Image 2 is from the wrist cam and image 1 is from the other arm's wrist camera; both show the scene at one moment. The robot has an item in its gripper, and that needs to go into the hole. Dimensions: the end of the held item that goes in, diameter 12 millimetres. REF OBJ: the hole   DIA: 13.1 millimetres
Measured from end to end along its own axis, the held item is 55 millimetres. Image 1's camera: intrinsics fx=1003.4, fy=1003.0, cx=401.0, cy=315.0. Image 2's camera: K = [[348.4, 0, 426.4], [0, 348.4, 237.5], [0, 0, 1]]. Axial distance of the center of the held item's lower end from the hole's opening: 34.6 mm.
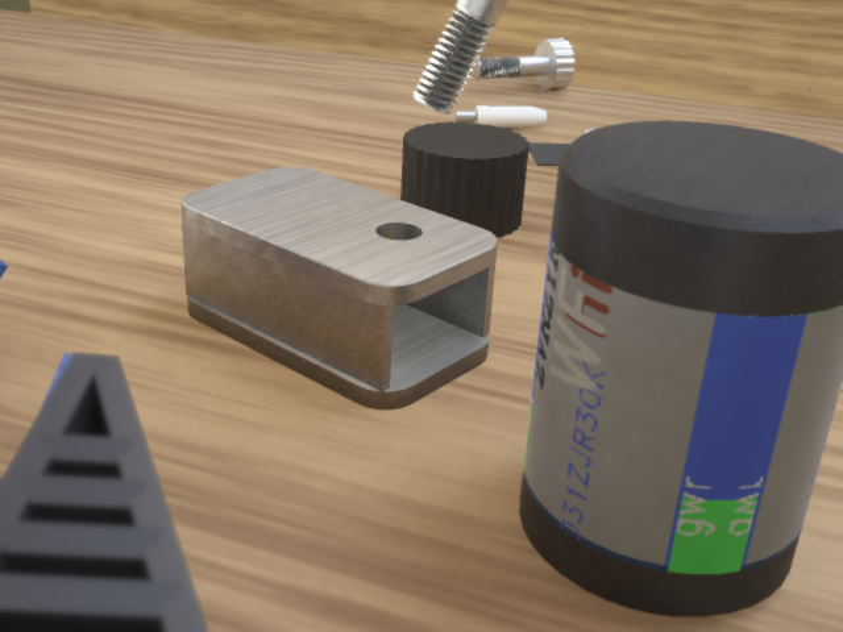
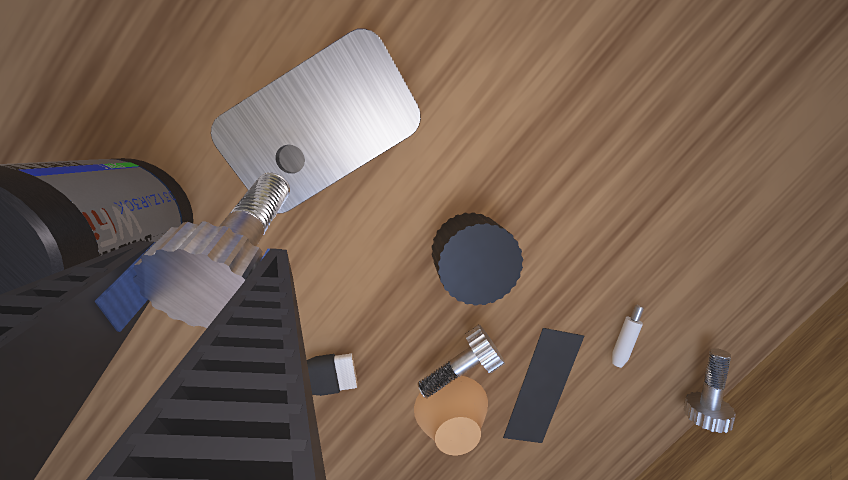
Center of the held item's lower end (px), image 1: [431, 104]
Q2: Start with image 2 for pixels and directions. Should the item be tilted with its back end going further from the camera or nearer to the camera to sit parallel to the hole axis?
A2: Nearer
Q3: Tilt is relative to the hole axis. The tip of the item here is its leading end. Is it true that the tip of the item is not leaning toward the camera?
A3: No
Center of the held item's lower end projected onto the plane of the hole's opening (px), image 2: [298, 177]
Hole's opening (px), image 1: [399, 231]
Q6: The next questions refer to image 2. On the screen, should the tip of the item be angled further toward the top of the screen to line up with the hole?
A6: No
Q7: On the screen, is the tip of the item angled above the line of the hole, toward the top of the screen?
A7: Yes
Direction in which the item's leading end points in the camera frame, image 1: [-0.43, 0.82, 0.38]
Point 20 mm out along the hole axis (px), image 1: [402, 162]
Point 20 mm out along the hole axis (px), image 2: [276, 161]
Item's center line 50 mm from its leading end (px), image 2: [206, 280]
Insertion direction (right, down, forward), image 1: [-0.04, 0.89, 0.45]
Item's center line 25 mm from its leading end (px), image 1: [474, 17]
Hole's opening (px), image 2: [290, 159]
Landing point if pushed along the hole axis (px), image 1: [424, 225]
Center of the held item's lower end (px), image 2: [274, 186]
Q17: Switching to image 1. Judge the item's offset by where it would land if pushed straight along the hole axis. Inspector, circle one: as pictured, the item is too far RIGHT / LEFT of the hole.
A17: Right
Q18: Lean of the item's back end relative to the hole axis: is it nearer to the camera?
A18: No
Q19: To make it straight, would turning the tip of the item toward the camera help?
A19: No
